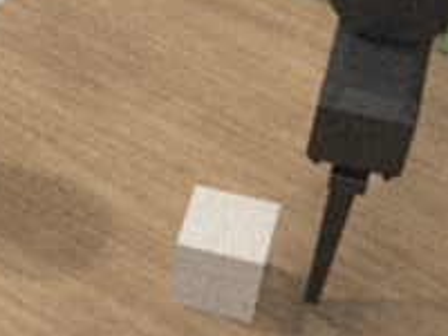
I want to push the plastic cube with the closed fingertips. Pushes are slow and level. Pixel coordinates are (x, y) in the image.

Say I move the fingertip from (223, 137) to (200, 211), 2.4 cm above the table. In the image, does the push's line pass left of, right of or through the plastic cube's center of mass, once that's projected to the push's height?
Left of it

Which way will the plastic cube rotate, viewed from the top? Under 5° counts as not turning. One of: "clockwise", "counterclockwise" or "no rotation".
counterclockwise
